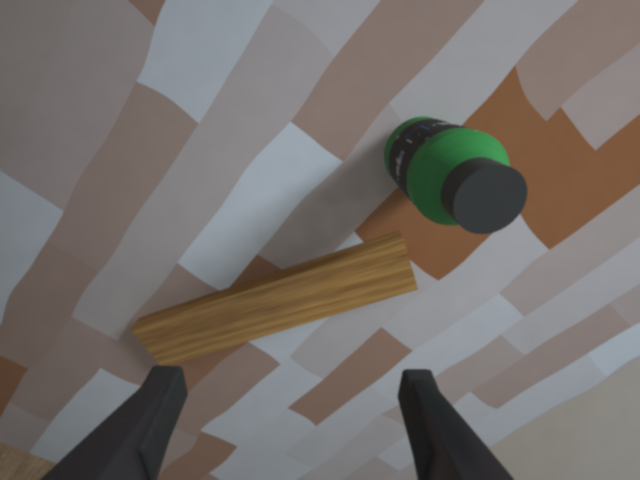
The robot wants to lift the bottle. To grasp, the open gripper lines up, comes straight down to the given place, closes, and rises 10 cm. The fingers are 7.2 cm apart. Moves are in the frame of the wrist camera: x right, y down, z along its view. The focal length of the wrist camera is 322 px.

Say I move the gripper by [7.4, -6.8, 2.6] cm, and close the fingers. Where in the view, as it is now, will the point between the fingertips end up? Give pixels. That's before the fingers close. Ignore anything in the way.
[476, 192]

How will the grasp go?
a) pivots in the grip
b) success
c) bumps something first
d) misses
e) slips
b

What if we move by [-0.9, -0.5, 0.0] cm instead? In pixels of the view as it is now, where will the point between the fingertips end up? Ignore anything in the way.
[268, 365]

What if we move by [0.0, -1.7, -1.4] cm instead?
[289, 345]

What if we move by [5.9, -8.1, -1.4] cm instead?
[489, 127]

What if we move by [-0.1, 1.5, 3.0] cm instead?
[296, 385]

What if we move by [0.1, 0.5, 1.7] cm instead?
[300, 376]

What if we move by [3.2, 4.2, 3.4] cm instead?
[371, 442]

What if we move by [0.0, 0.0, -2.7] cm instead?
[285, 429]
